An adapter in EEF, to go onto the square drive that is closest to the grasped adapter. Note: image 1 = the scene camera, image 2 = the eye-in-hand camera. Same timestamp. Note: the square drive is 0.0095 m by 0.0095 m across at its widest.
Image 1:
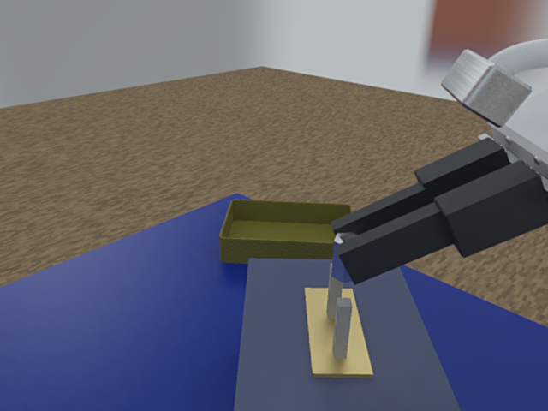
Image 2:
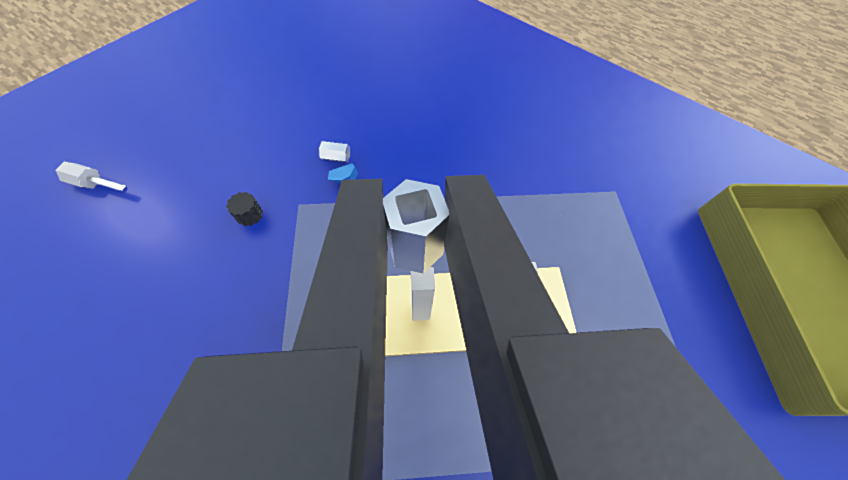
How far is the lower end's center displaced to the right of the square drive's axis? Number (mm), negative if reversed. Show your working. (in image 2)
Lower end at (415, 248), square drive at (422, 278)
Gap along the axis ≈ 23.9 mm
Pushed straight on, it lands at (414, 274)
Its miss has a component of 8.0 px to the left
Scale that way ≈ 2.48 px/mm
Offset = 8.0 / 2.48 = 3.2 mm
Answer: -3.2
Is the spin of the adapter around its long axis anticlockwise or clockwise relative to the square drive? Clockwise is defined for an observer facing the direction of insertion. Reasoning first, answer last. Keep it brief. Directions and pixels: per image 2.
Across its lower end, its midline runs from (391, 254) to (438, 242)
Matched to the square drive, that would run from (390, 249) to (439, 247)
So it's rolled about 13° anticlockwise
Answer: Anticlockwise
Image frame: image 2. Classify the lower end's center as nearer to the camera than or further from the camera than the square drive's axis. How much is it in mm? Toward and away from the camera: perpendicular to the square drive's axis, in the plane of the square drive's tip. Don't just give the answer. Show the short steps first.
Image 2: lower end at (415, 248), square drive at (422, 278)
Image 1: lower end at (345, 275), square drive at (344, 302)
Let g be the gap along the axis, d the offset away from image 2's camera, and s the offset to the right in image 2
s ≈ -3.2 mm
In image 2 it looks 10.0 mm out along the axis: 0.37 g + 0.93 d + 0.03 s = 10.0
In image 1 it looks 17.0 mm out along the axis: 0.8 g - 0.06 d + 0.6 s = 17.0
Solving: g = 23.8 mm, d = 1.4 mm
Answer: 1.4 mm further
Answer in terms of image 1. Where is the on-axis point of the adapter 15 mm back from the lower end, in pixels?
(347, 255)
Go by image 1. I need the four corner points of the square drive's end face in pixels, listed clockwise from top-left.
(336, 297), (350, 297), (352, 306), (338, 306)
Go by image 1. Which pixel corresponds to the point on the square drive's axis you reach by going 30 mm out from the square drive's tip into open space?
(348, 264)
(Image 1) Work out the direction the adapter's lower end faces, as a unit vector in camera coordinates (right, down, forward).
[-0.02, 0.90, 0.44]
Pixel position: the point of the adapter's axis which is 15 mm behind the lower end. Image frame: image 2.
(415, 227)
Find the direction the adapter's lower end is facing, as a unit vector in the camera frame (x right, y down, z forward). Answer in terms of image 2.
[-0.03, 0.46, 0.89]
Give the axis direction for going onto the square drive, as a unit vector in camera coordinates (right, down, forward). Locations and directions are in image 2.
[-0.03, 0.46, 0.89]
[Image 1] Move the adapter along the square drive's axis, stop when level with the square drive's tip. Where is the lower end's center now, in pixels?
(342, 304)
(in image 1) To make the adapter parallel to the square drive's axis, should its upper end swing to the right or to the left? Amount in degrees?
0°
